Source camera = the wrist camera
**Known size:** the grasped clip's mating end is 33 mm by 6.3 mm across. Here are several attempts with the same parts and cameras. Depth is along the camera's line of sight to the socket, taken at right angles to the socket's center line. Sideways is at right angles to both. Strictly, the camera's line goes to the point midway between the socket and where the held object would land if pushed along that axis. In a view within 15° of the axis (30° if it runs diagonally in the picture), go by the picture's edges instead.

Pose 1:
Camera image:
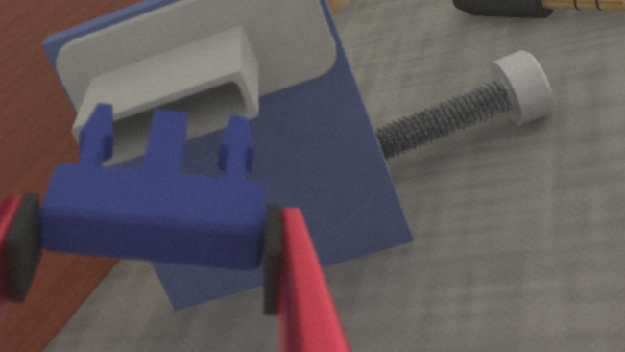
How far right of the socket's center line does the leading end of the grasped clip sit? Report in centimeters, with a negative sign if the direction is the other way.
0.14
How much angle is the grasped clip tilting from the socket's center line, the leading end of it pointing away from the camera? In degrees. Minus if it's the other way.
-4

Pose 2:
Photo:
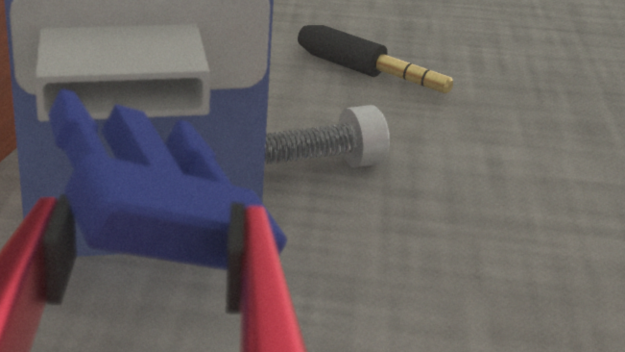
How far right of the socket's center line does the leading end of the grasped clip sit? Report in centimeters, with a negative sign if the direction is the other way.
-0.07
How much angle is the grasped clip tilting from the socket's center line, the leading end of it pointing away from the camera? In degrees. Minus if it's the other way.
-6

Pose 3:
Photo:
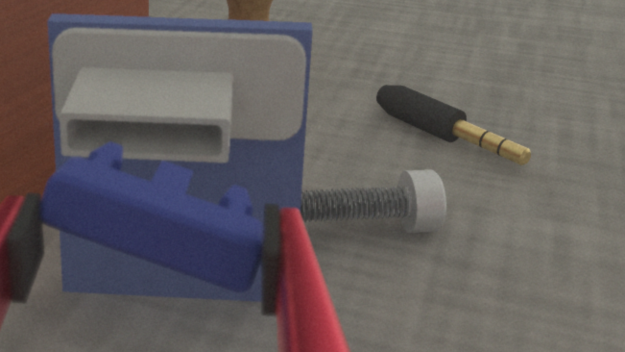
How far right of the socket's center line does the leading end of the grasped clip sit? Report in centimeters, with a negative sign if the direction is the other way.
0.78
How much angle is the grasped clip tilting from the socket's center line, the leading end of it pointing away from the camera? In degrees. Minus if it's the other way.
16

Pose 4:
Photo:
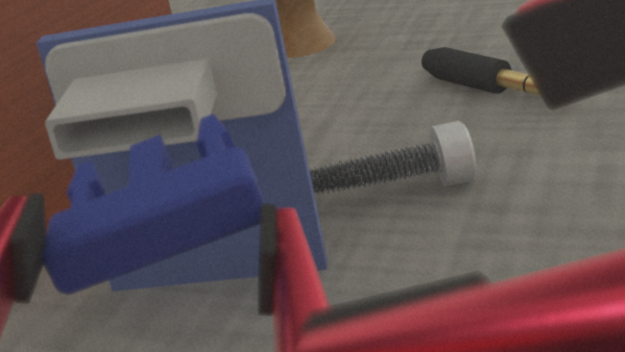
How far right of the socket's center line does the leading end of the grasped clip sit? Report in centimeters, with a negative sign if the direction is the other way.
0.76
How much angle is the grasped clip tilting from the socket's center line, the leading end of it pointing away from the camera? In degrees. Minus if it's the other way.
11

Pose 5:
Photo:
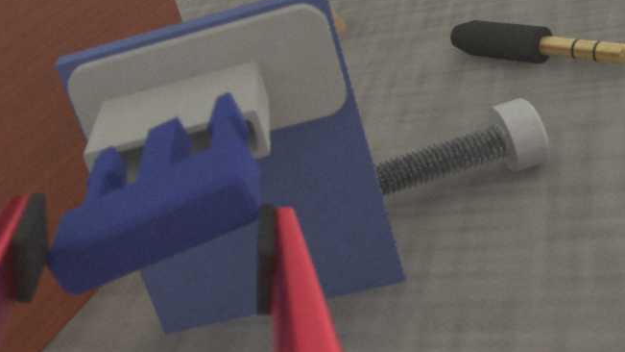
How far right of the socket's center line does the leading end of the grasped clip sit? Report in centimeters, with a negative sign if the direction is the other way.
-0.17
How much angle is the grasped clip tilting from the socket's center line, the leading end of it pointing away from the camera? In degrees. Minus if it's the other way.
0
